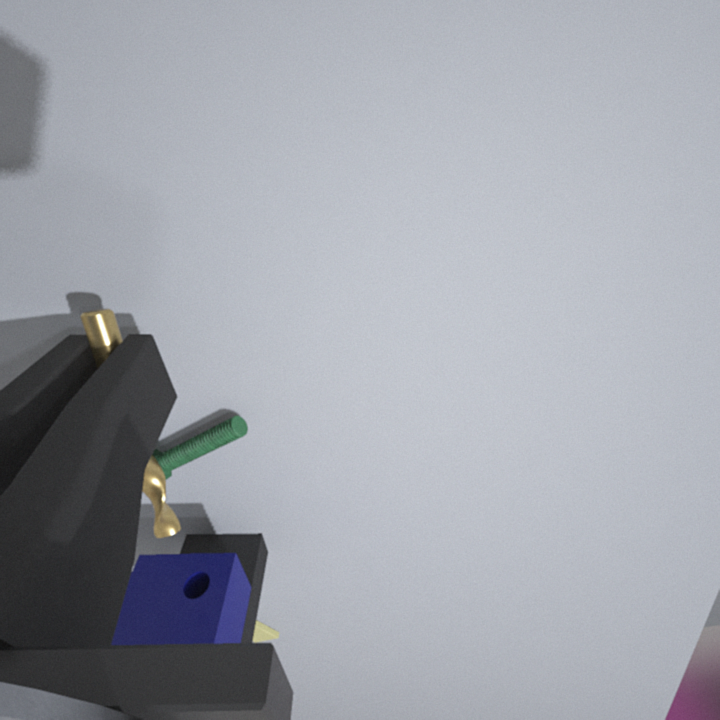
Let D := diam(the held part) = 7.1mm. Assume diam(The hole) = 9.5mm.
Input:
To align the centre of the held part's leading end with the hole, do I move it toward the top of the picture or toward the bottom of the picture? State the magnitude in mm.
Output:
0.1 mm down
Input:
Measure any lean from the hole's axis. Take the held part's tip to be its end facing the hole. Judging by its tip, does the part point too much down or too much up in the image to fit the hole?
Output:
down
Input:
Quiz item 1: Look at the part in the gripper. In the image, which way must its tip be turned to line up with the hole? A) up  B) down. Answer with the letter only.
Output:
A
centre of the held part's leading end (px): (168, 532)
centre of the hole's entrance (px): (196, 585)
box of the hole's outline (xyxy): [183, 571, 209, 599]
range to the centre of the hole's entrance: 17.3 cm
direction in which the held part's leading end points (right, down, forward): [0.11, 0.95, 0.30]
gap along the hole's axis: 38.8 mm
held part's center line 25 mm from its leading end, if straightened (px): (138, 486)
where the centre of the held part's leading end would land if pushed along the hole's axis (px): (201, 584)
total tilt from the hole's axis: 21°
